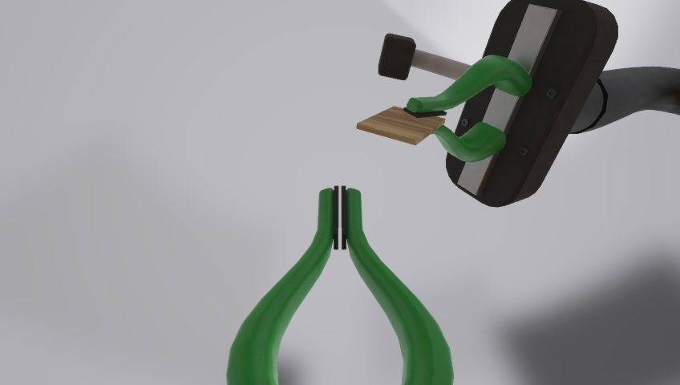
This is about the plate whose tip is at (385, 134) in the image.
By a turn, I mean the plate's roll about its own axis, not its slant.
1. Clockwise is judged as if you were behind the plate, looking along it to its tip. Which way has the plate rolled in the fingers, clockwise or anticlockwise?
Clockwise
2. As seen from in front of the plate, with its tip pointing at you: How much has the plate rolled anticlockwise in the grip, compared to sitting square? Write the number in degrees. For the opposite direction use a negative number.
5
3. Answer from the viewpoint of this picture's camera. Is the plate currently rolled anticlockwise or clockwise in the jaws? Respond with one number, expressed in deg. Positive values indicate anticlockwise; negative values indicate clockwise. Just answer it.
5
